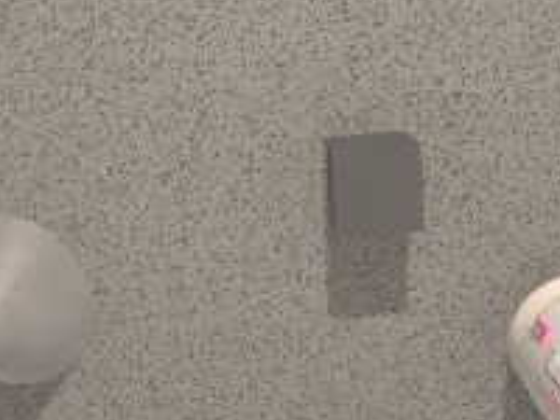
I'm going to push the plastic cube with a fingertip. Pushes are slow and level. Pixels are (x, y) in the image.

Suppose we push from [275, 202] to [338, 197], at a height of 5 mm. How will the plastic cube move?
It slides, and turns counterclockwise by about 10° (seen from above).
